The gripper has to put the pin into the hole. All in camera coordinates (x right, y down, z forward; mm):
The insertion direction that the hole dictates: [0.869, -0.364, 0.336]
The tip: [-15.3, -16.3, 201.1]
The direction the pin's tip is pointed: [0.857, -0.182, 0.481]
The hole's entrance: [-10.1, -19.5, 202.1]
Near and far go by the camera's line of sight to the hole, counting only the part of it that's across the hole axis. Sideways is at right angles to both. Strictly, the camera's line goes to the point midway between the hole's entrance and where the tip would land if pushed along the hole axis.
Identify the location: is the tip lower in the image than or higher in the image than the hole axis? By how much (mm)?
1.1 mm lower
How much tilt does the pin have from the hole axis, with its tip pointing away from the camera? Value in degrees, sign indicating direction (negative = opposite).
8.5
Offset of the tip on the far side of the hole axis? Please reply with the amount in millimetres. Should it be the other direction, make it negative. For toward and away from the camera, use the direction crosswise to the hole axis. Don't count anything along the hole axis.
1.0
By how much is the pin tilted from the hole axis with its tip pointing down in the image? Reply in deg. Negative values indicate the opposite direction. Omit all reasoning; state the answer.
10.4
